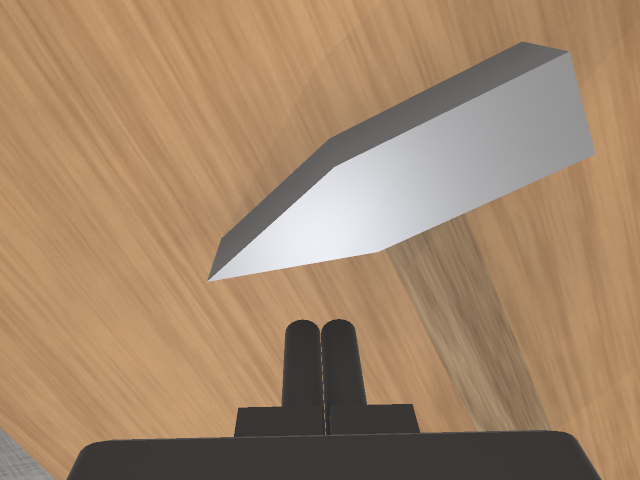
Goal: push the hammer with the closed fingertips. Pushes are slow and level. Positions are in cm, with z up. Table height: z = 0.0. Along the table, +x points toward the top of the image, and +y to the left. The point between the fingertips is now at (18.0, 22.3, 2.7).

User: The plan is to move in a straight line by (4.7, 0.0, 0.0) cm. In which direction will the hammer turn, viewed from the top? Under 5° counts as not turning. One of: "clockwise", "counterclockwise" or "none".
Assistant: clockwise

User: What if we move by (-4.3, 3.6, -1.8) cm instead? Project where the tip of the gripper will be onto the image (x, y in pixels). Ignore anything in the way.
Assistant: (236, 390)

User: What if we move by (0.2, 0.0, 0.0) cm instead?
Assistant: (320, 329)
